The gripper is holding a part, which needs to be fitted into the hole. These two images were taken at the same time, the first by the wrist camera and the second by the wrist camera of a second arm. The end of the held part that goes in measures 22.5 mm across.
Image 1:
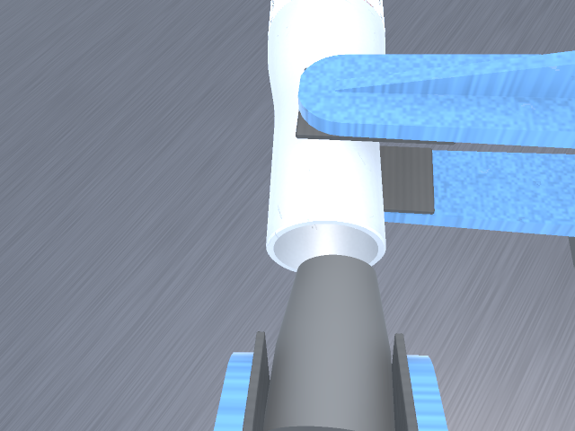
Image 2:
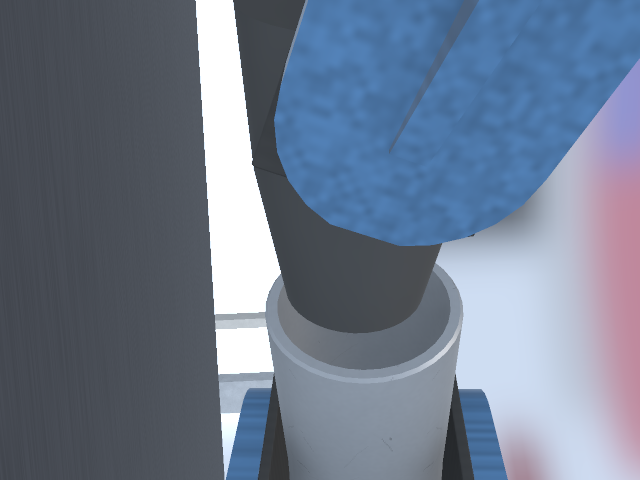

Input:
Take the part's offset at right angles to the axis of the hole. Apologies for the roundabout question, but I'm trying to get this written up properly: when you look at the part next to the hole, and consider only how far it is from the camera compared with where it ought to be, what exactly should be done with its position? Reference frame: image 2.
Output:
Move it farther from the camera
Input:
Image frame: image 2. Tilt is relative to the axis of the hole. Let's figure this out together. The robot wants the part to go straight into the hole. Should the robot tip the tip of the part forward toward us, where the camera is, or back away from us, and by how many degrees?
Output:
Back away from us, 3 degrees.
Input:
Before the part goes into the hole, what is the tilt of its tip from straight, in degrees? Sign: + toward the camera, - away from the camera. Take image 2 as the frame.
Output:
+3°
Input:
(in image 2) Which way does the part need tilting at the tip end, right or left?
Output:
Right
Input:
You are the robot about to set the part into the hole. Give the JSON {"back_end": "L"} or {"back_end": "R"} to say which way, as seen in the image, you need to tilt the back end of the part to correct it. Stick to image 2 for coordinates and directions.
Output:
{"back_end": "L"}
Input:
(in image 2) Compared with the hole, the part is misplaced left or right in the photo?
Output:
Left
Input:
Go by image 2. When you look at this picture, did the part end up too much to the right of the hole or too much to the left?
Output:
left
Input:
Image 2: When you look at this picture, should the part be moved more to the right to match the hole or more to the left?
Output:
right
